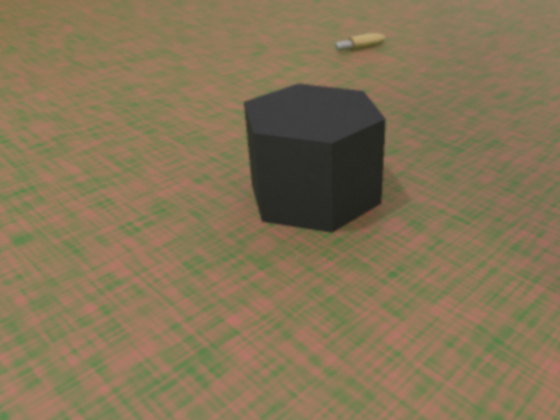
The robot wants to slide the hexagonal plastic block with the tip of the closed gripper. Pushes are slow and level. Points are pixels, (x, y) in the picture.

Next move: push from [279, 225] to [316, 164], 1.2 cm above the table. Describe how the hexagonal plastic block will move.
It slides along with almost no turn.
